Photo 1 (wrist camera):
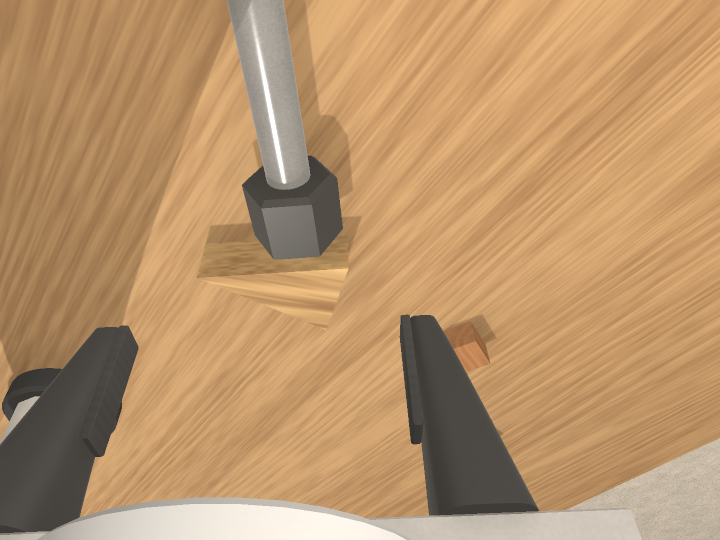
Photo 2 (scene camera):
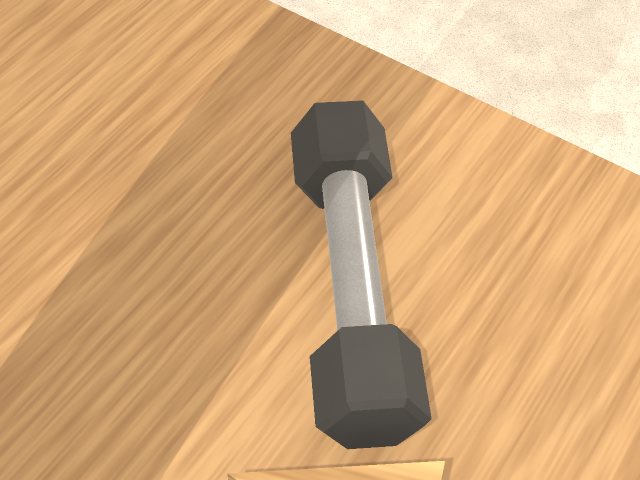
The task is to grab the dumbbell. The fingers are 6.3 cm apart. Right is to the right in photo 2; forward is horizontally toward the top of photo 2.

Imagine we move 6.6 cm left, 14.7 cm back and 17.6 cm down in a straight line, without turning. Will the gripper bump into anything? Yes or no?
Yes
